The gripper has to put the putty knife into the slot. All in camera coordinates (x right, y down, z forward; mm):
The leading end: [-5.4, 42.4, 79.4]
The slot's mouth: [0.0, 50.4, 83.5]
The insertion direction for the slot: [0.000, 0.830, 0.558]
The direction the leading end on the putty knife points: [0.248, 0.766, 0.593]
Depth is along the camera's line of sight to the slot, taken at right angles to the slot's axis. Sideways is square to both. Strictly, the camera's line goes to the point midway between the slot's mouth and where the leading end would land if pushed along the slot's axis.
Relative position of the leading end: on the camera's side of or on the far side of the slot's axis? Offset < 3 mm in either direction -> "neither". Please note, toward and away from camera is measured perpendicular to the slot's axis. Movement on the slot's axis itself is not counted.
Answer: neither
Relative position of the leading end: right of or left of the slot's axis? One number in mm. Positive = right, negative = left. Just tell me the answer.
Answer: -5.3
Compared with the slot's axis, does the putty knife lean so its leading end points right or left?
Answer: right
